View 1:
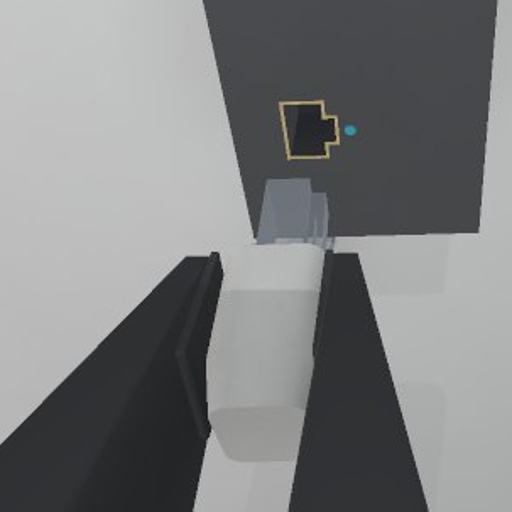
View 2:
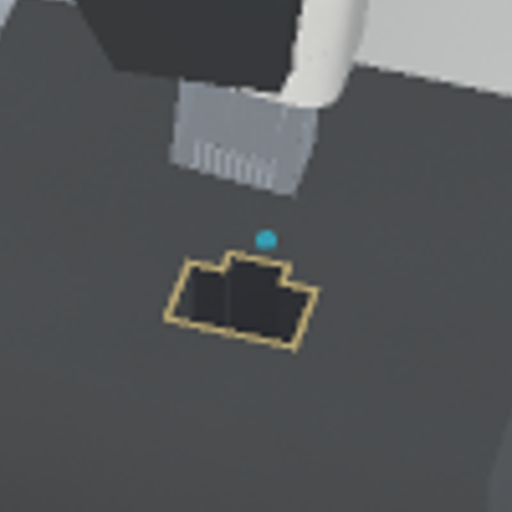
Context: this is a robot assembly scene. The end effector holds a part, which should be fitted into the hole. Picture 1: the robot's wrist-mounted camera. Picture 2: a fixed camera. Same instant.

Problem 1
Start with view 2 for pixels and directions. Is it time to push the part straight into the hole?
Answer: No. Swing the part's back end 5° to the left, pivoting on its tip. Then slide it straight in.
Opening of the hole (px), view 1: (305, 130)
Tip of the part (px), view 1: (293, 203)
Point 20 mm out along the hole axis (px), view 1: (293, 202)
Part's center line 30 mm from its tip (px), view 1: (271, 378)
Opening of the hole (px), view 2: (241, 304)
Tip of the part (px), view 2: (241, 156)
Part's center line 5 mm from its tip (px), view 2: (246, 119)
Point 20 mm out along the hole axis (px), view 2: (241, 157)
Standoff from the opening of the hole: 20.1 mm
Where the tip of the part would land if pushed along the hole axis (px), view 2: (241, 304)
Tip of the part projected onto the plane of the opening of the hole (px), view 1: (304, 130)
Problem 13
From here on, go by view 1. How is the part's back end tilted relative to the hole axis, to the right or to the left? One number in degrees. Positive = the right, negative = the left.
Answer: 2
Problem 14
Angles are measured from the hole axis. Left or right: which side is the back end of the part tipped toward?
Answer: Right
